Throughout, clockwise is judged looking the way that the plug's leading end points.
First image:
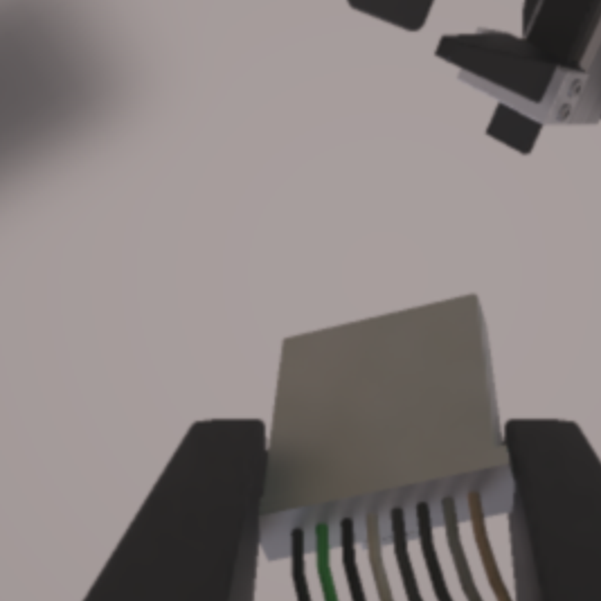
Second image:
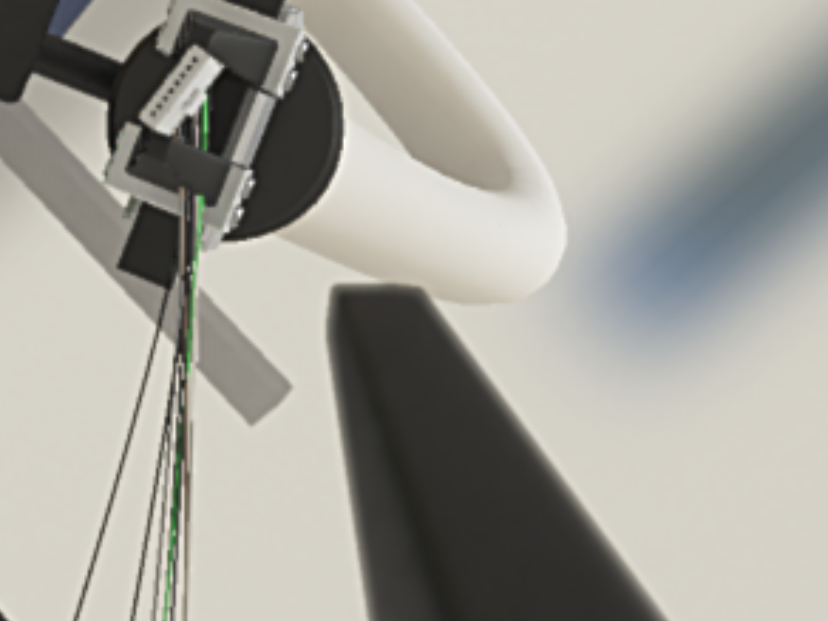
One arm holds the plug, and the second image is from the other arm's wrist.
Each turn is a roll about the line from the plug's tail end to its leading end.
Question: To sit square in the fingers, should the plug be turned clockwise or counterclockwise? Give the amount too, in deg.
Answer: Clockwise, 16°
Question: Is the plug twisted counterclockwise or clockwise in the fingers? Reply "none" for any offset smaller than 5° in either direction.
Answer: Counterclockwise
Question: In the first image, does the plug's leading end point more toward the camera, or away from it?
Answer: Away
